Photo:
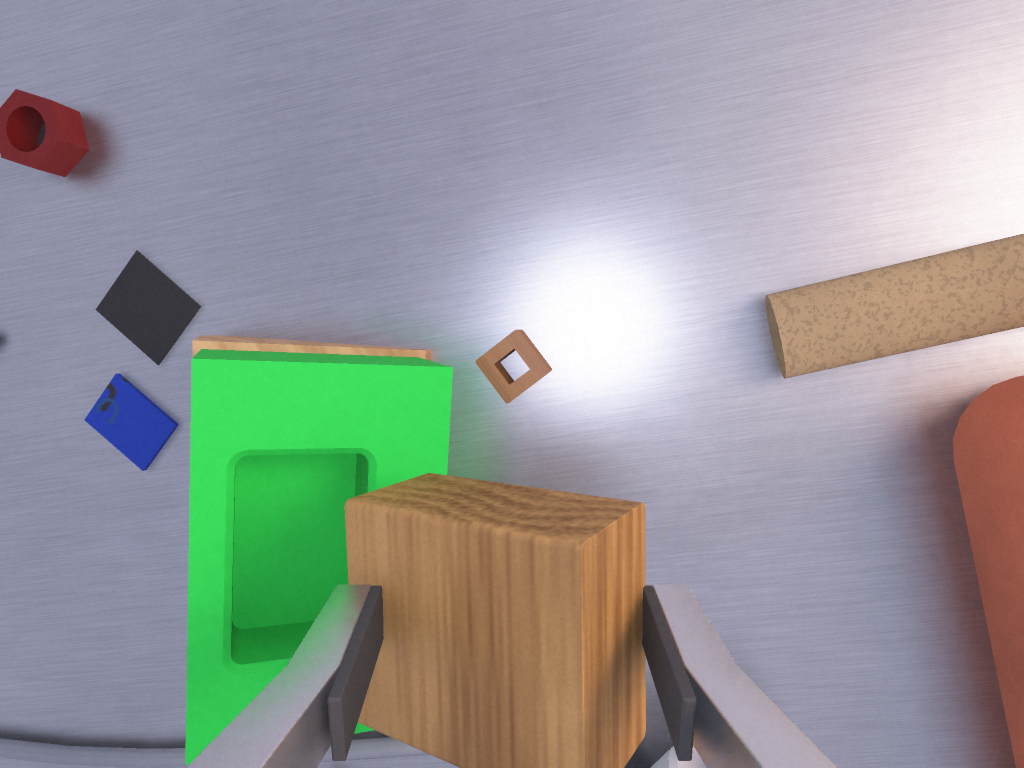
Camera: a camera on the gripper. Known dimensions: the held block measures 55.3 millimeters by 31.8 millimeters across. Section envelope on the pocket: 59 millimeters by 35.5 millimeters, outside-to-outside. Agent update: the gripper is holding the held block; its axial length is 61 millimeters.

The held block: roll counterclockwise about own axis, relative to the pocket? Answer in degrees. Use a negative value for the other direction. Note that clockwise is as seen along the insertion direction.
4.1
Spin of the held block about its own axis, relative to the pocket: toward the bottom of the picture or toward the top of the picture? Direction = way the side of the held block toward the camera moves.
Down
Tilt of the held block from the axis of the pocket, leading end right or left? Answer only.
Left
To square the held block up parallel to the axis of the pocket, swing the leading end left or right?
Right
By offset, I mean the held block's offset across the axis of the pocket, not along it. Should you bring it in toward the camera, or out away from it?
In toward the camera
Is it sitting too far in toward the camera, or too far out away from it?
Too far out away from it
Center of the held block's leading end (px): (395, 590)
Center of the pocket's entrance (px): (301, 559)
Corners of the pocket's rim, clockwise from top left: (235, 457), (370, 454), (362, 651), (230, 669)
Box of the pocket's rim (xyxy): [230, 454, 370, 669]
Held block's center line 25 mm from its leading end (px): (474, 611)
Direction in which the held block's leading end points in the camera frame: [-0.84, -0.03, 0.54]
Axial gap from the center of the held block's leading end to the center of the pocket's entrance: 24.6 mm
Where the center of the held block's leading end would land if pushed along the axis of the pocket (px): (377, 556)
